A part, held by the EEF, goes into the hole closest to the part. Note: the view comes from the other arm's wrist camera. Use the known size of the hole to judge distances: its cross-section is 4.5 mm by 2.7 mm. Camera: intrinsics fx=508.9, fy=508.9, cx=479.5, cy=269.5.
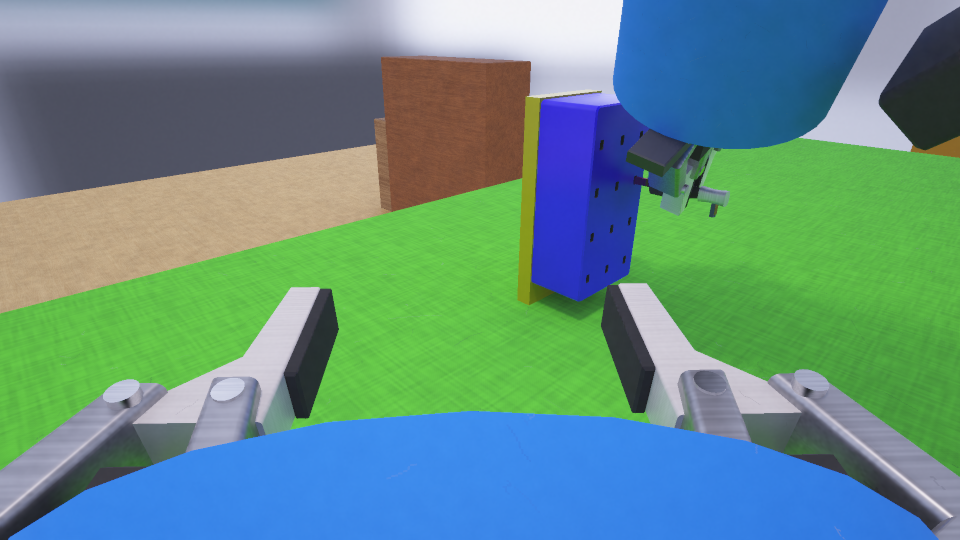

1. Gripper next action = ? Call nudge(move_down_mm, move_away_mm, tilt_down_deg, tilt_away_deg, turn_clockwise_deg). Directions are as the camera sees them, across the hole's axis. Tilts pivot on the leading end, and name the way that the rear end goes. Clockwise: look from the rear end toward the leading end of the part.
nudge(0.0, 0.1, 0, 0, 0)
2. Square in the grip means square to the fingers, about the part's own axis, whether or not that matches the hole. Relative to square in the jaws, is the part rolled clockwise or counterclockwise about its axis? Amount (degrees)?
Can't tell exactly from this view: somewhere between 59° clockwise and 4° counterclockwise. I'd look again from closer, or from another side.
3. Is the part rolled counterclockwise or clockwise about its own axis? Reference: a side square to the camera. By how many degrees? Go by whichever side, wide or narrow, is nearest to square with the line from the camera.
Hard to tell from this view: somewhere between 26° clockwise and 37° counterclockwise. I'd look again from closer, or from another side.
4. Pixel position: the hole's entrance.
(635,180)
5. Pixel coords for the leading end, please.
(635,180)
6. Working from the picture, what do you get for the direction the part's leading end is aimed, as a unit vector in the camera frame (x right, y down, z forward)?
[-0.70, -0.30, 0.65]
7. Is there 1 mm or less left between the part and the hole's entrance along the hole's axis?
yes
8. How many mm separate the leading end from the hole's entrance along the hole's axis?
0.2 mm
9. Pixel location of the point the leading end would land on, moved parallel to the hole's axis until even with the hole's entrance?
(635,180)
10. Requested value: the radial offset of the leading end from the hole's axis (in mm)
0.1 mm
